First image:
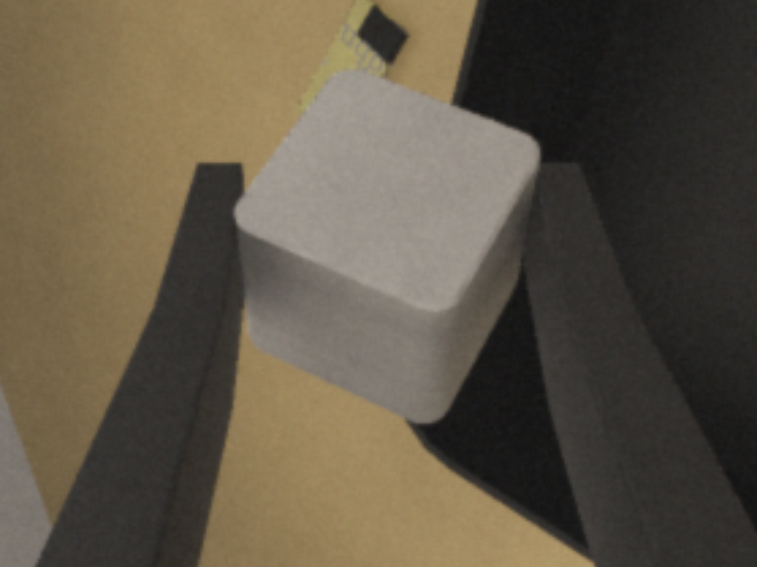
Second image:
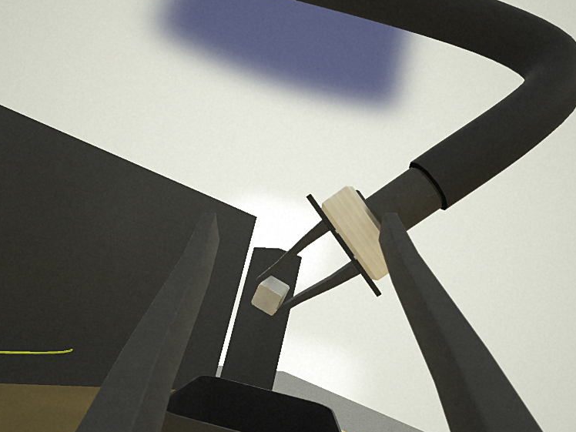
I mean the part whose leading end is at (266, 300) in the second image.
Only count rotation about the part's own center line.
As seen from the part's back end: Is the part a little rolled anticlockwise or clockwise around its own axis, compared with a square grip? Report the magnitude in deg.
clockwise, 28°
